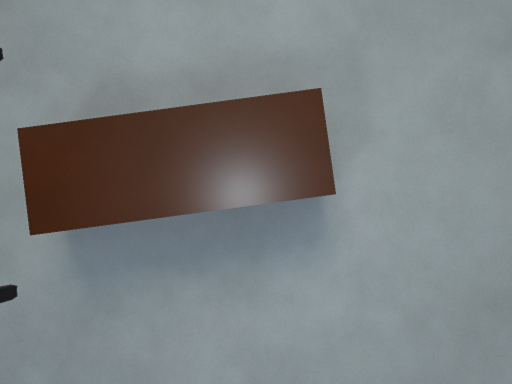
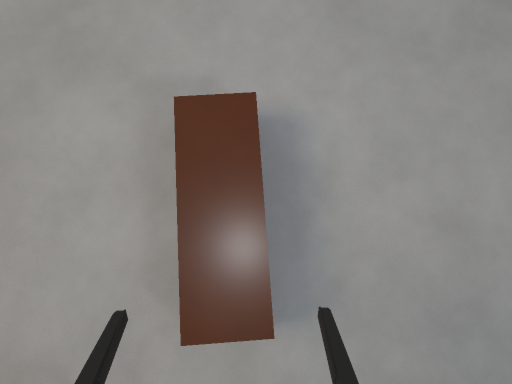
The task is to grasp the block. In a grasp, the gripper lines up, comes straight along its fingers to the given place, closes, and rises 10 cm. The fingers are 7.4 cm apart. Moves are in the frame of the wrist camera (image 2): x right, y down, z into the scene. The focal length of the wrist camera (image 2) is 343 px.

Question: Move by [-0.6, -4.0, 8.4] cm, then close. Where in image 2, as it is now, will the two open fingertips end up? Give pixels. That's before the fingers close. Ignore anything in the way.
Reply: [167, 203] and [284, 202]

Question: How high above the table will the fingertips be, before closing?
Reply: 0.8 cm

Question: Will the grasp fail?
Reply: No.

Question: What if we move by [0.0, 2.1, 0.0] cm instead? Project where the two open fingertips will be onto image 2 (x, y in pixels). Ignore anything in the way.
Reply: [127, 368] and [318, 365]
